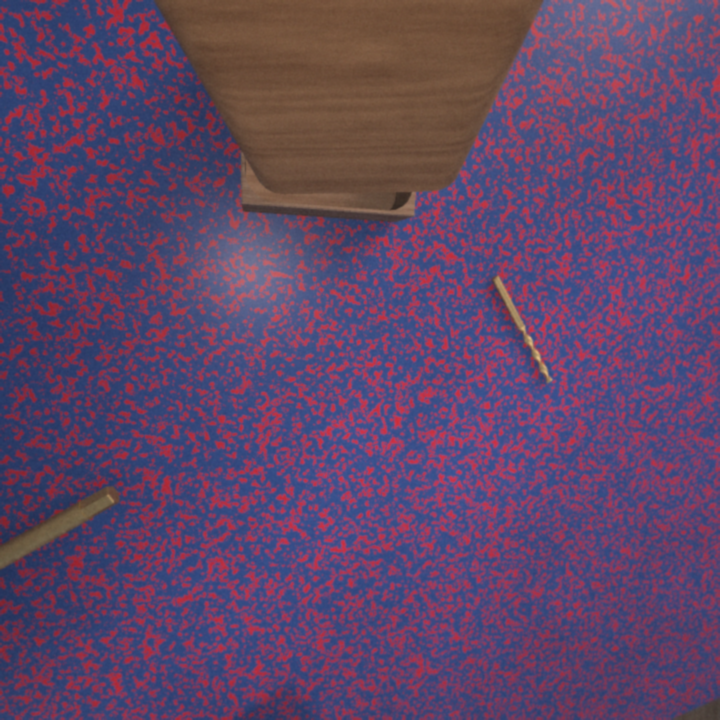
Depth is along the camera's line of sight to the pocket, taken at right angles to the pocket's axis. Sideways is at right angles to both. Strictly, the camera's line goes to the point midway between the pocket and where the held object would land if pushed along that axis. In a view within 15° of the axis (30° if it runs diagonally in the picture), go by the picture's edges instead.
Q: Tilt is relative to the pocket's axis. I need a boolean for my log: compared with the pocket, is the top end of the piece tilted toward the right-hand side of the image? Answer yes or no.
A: no
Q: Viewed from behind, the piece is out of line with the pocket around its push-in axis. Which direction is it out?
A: Counterclockwise
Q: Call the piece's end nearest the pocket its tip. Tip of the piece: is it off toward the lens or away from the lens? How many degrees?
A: Toward the lens, 4°
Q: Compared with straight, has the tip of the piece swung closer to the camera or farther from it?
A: closer
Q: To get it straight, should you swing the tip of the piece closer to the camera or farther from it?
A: farther
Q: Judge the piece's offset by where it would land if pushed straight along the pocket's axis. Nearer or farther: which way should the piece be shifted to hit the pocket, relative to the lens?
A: Farther
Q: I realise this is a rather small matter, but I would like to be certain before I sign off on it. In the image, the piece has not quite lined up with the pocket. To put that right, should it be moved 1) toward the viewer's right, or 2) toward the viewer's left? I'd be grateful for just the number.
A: 2
